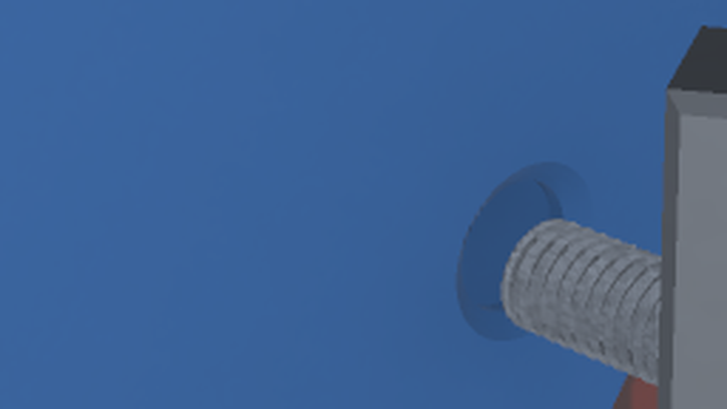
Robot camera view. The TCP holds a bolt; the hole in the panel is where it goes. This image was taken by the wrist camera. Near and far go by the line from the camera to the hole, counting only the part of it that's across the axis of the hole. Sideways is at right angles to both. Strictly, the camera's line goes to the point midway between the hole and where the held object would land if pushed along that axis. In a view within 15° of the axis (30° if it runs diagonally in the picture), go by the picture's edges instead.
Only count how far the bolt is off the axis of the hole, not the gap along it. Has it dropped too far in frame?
Yes
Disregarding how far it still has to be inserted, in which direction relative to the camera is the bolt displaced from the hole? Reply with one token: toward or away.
away
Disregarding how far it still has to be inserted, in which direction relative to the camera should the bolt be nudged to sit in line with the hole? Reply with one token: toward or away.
toward
